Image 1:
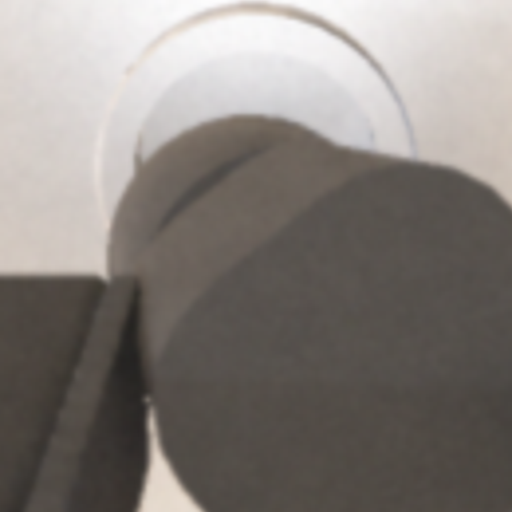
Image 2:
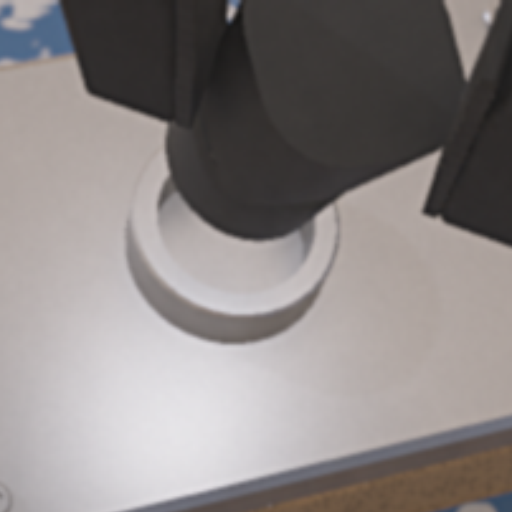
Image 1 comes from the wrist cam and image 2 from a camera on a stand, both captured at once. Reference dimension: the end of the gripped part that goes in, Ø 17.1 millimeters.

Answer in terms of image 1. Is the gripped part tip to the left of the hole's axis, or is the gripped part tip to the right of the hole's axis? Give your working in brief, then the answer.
Leading end at (243,252), hole at (257,175)
Gap along the axis ≈ 17.1 mm
Pushed straight in, it lands at (244,201)
Its miss has a component of 12.8 px to the left
Scale that way ≈ 14.24 px/mm
Offset = 12.8 / 14.24 = 0.9 mm
Final answer: Left
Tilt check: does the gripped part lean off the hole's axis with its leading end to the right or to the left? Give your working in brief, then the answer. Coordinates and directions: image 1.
Leading end at (243,252)
20 mm back along its center line: (334,344)
If it were straight, that would be at (241,336)
The difference has a component of 93.0 px to the right
At about 20.01 px/mm, that's 93.0 / 20.01 = 4.6 mm
Its rear end leans asin(4.6 / 20) = 13° that way, so its leading end points to the left
Final answer: Left
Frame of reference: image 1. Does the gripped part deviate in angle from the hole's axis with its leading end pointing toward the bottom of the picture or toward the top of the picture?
Up
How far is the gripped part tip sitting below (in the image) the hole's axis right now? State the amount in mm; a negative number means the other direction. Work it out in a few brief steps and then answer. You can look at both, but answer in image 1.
Leading end at (243,252), hole at (257,175)
Gap along the axis ≈ 17.1 mm
Pushed straight in, it lands at (244,201)
Its miss has a component of 25.3 px toward the bottom of the picture
Scale that way ≈ 14.15 px/mm
Offset = 25.3 / 14.15 = 1.8 mm
Final answer: 1.8
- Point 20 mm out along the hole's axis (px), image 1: (258,232)
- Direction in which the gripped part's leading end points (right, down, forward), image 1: [-0.28, -0.33, 0.90]
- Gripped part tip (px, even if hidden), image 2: (245,159)
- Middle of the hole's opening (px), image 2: (237,218)
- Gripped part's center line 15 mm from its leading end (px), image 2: (301,108)
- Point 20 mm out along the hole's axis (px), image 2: (263,134)
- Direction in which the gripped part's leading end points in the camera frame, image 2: [-0.45, 0.10, 0.89]
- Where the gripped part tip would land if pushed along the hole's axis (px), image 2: (223,229)
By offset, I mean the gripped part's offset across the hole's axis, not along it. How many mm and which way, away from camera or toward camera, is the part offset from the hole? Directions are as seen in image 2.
1.7 mm toward the camera.
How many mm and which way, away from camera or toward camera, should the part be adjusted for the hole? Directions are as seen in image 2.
1.7 mm away from the camera.
